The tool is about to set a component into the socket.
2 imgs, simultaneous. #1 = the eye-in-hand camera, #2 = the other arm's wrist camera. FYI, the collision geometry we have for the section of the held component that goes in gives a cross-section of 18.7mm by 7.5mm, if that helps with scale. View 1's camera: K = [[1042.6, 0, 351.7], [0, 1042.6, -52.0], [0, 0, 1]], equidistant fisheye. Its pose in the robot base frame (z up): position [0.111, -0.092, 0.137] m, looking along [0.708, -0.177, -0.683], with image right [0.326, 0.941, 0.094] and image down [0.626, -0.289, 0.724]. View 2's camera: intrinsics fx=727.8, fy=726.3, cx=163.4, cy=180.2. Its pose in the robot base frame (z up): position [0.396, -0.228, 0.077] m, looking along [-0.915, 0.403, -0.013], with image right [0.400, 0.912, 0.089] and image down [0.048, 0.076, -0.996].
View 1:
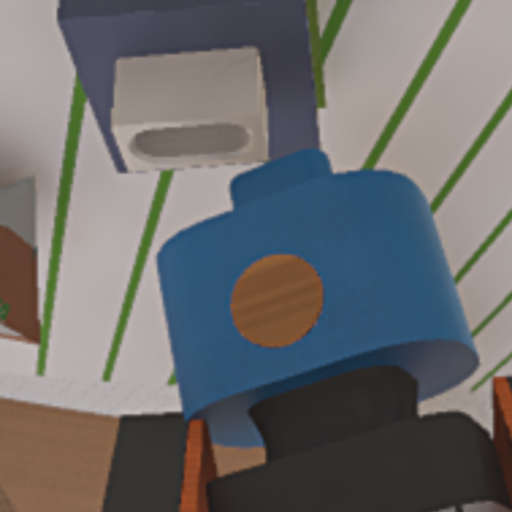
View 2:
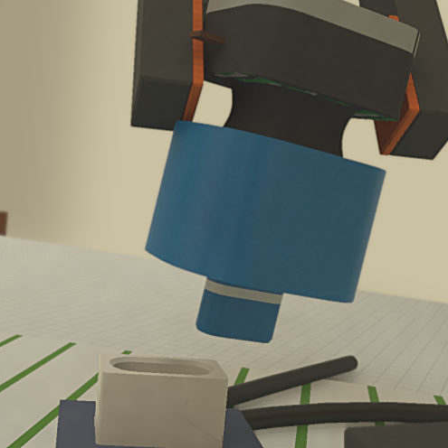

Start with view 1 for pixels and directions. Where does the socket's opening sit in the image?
[191, 144]
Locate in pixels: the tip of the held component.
[277, 170]
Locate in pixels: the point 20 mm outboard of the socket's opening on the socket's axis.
[192, 243]
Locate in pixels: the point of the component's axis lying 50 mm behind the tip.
[346, 442]
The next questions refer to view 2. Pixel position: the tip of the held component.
[233, 334]
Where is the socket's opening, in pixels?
[162, 365]
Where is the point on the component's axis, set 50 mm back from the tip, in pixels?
[288, 113]
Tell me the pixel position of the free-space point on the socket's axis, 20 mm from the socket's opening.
[170, 273]
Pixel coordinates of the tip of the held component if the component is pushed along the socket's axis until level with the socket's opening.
[230, 368]
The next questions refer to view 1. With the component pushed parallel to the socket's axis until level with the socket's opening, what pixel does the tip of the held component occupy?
[275, 134]
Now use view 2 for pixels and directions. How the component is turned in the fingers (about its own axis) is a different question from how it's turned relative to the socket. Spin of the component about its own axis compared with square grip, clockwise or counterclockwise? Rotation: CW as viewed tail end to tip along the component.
Counterclockwise
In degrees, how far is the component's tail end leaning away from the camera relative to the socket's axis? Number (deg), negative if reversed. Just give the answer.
0
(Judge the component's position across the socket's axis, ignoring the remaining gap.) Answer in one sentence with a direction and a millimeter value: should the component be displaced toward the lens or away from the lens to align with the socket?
It should be displaced 3.7 mm toward the lens.
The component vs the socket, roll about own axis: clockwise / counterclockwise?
Counterclockwise
